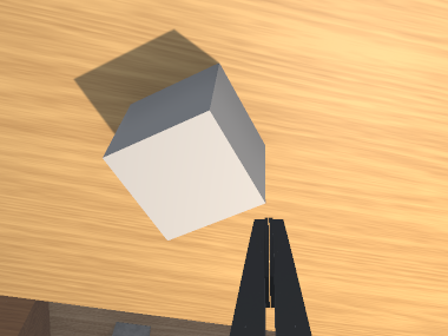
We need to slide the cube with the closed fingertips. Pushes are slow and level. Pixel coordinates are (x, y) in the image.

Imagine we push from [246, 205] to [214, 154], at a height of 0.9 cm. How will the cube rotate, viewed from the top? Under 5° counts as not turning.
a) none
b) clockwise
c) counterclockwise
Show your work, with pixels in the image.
In the image, it goes mostly up.
The center of mass is at [193, 150]. Projected to the push's height, it's at [198, 132].
The push's line passes through the center of mass.
Pushing up, through the center of mass, slides it with almost no turn.
Answer: a
